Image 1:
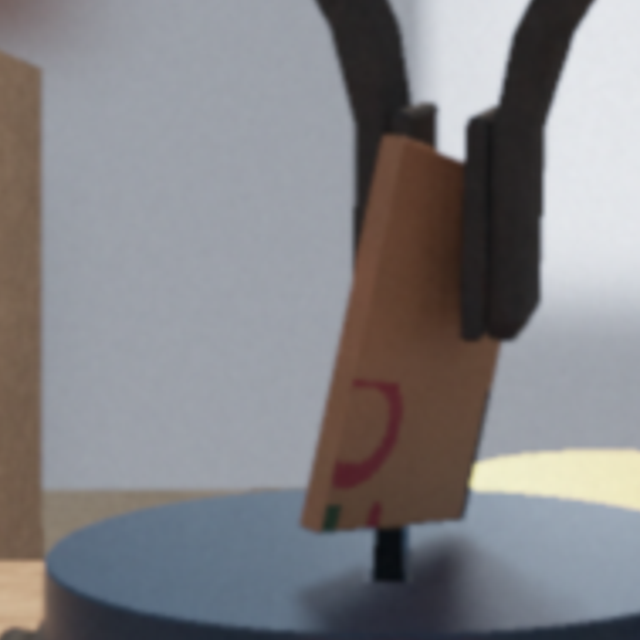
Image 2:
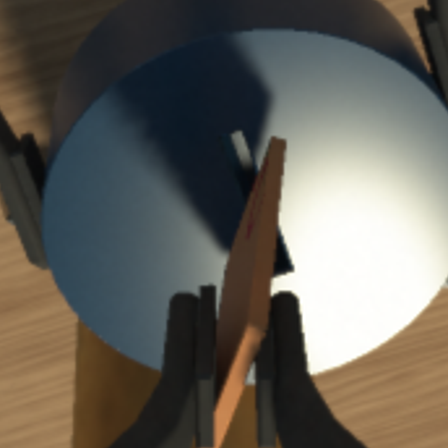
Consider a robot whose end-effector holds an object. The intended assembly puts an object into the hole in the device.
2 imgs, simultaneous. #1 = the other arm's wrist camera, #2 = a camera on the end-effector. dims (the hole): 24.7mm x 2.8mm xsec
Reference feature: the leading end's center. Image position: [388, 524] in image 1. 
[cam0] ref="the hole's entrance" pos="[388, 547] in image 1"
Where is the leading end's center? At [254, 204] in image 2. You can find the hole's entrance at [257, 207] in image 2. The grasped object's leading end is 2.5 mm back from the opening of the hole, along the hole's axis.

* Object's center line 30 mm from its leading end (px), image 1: [460, 185]
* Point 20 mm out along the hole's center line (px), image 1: [388, 320]
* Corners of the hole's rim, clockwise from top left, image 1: [374, 520], [403, 520], [406, 580], [370, 580]
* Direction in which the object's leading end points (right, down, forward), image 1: [-0.21, 0.98, -0.04]
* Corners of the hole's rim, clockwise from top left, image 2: [221, 139], [241, 133], [291, 269], [273, 275]
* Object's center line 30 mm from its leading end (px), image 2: [229, 386]
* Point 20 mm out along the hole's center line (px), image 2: [276, 308]
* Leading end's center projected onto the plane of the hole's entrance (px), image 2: [252, 193]
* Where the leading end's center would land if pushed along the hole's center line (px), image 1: [388, 553]
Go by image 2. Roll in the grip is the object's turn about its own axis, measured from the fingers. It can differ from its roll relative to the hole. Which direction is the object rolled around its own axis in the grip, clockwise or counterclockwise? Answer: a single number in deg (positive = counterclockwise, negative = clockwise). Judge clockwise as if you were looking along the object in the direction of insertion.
-15
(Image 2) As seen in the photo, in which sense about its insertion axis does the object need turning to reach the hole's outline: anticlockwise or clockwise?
anticlockwise
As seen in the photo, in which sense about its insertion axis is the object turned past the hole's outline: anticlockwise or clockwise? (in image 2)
clockwise
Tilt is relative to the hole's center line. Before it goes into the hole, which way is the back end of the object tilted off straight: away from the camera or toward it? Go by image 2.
The back end is tilted 2° away from the camera.
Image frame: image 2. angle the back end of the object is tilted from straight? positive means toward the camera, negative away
-2°
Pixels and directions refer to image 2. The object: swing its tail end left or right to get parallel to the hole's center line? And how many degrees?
Right, 12°
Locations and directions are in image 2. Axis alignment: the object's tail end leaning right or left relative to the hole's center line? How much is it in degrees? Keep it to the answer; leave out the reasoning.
Left, 12°
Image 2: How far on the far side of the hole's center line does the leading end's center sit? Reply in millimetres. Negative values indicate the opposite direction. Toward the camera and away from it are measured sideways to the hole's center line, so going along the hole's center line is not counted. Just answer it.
-2.4
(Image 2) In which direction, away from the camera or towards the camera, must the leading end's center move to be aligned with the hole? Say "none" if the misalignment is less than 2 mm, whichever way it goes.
Away
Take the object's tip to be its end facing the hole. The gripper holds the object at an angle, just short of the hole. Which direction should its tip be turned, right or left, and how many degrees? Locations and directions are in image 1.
Right, 12 degrees
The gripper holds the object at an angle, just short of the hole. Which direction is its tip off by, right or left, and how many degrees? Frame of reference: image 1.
Left, 12 degrees
